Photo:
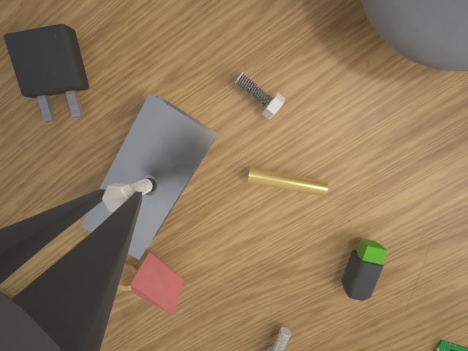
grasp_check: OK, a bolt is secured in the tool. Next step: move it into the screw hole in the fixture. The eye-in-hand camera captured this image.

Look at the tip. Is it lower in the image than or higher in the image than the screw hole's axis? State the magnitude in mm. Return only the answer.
2 mm higher
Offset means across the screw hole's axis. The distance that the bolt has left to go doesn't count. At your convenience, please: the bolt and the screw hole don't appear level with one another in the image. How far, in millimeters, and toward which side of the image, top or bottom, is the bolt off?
Toward the top, 2 mm
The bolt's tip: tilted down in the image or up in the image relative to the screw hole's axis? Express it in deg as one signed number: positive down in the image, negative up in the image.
+0.6
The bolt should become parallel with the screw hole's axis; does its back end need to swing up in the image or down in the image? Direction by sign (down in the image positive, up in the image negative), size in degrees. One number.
+0.6
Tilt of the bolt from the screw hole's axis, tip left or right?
Right
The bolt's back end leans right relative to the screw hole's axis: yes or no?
No
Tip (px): x=146, y=185
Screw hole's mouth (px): x=148, y=185
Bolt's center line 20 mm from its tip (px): x=129, y=193
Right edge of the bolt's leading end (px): x=152, y=185
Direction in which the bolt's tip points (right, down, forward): [0.19, -0.22, 0.96]
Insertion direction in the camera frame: [0.05, -0.23, 0.97]
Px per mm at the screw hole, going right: 1.4
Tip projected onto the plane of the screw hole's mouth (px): x=149, y=183
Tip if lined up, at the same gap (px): x=146, y=187
